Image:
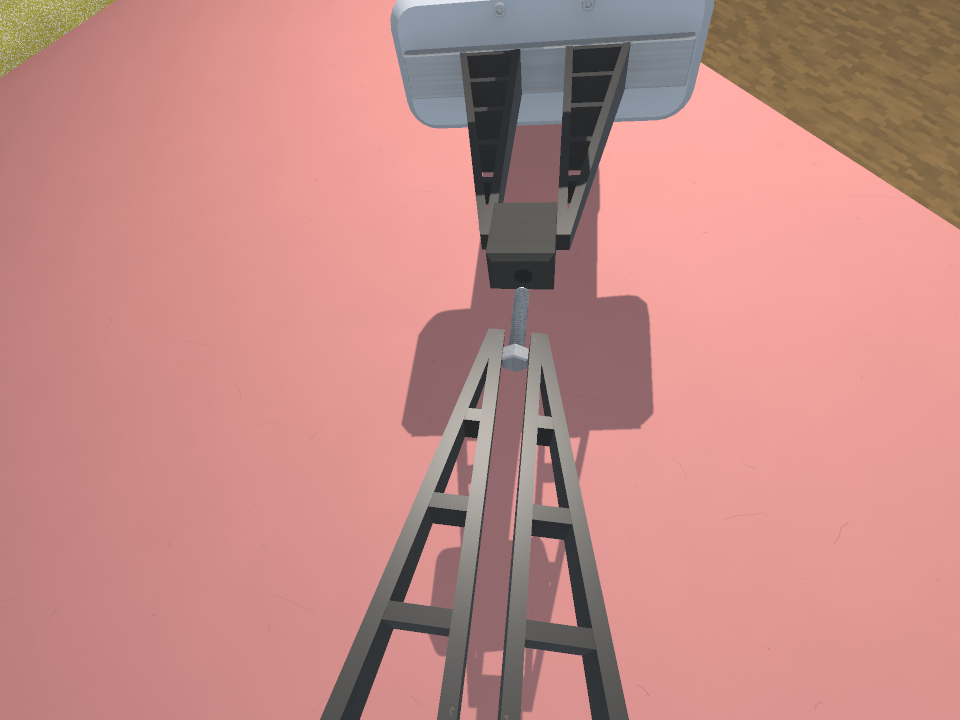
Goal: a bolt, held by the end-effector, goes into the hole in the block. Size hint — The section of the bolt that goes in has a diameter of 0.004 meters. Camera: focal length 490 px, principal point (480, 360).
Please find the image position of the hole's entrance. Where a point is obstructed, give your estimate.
(523, 276)
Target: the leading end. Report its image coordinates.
(522, 292)
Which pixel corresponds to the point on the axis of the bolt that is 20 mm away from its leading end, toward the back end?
(515, 352)
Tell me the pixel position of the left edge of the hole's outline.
(513, 275)
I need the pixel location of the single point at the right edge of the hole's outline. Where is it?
(532, 277)
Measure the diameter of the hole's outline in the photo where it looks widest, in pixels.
19 px
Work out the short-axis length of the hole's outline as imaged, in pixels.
14 px
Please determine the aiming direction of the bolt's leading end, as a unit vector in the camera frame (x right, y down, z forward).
[0.12, -0.81, 0.57]
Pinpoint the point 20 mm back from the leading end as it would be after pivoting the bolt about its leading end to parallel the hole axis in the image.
(515, 352)
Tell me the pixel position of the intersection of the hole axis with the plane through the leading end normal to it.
(521, 291)
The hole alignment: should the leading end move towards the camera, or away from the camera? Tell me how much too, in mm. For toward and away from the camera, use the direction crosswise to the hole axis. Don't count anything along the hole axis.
Towards, 0.2 mm
